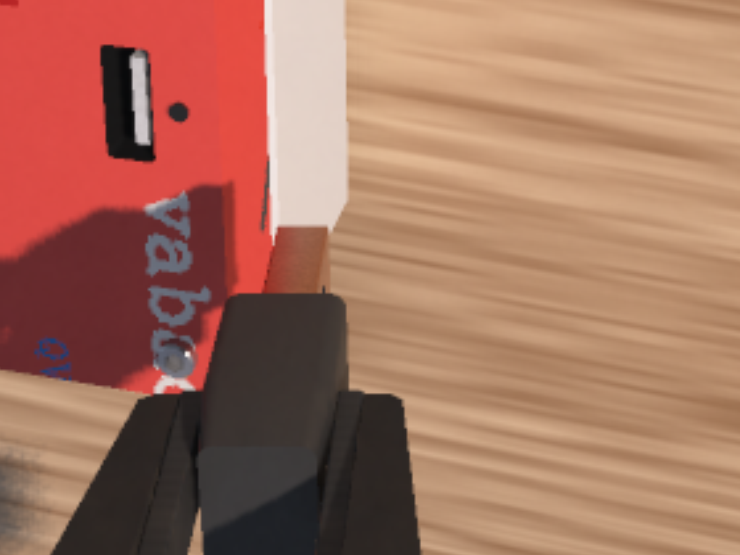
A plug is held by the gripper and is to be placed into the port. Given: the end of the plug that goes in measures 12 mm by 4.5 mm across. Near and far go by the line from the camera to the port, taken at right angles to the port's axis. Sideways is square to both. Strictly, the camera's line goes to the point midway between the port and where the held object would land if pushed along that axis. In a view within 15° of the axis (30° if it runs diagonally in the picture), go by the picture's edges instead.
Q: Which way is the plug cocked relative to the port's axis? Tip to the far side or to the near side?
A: far side

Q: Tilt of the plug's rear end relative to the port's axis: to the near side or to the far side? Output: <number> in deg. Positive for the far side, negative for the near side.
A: -8

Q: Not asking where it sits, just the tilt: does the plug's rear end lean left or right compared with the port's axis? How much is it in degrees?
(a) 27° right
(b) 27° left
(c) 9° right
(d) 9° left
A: c

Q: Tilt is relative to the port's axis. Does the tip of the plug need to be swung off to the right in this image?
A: Yes.

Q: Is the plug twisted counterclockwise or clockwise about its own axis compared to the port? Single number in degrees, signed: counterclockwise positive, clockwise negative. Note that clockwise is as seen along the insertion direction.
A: +1

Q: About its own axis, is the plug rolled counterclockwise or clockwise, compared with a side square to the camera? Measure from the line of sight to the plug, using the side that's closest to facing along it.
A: counterclockwise
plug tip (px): (305, 283)
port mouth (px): (127, 104)
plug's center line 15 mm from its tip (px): (284, 394)
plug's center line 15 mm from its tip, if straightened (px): (245, 397)
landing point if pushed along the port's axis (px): (354, 188)
